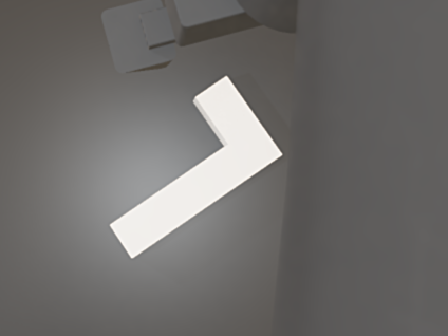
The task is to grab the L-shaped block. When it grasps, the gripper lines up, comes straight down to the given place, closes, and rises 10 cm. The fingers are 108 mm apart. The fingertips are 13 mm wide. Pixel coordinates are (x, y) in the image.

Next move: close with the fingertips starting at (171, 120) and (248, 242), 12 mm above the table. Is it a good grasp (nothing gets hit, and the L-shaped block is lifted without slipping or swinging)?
Yes.
